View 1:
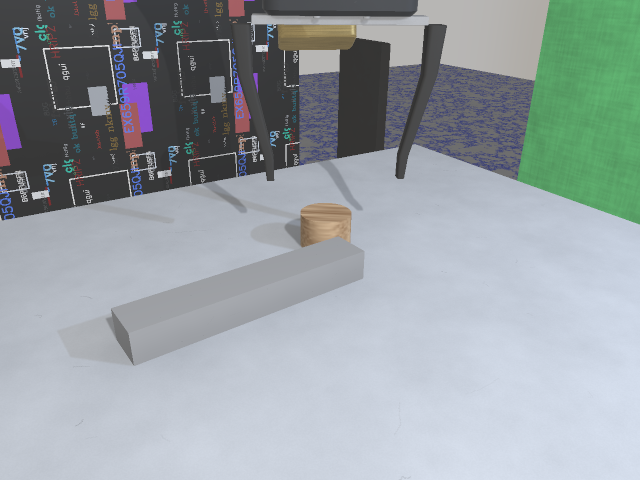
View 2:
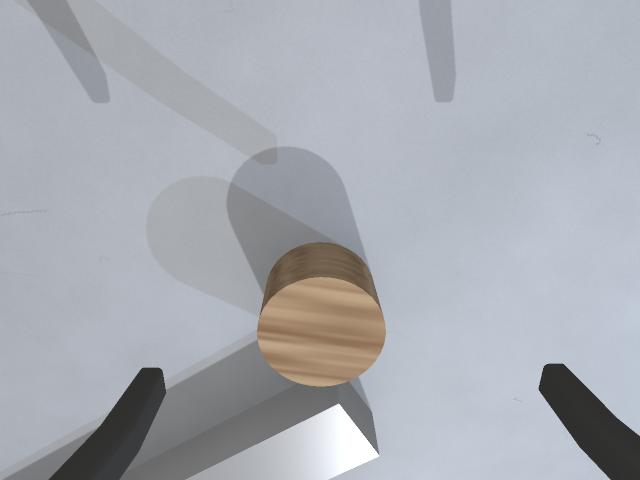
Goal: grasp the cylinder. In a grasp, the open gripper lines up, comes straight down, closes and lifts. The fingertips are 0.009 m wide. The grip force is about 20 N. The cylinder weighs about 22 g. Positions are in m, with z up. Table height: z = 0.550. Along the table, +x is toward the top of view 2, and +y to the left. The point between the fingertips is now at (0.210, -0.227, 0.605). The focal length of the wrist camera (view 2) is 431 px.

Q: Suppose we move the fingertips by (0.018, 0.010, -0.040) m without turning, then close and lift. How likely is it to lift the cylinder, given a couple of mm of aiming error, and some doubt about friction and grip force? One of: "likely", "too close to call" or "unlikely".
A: unlikely
